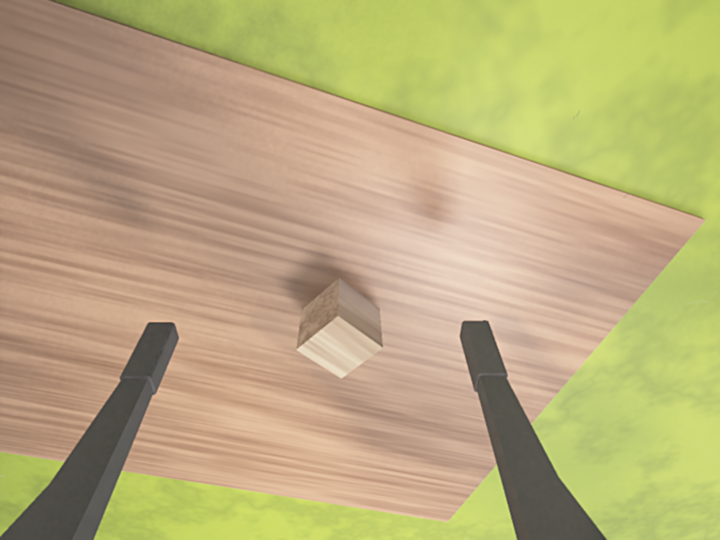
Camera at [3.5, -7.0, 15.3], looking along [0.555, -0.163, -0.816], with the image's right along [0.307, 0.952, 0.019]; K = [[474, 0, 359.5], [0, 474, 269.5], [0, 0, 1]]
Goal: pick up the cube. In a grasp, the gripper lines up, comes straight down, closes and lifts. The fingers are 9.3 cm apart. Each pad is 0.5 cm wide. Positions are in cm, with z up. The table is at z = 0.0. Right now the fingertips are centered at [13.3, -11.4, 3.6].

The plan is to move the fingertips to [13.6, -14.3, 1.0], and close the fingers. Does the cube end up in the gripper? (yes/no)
no

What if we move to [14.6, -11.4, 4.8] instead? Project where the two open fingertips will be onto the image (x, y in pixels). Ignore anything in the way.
[187, 383] and [474, 381]

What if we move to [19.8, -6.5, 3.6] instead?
[375, 418] and [613, 416]
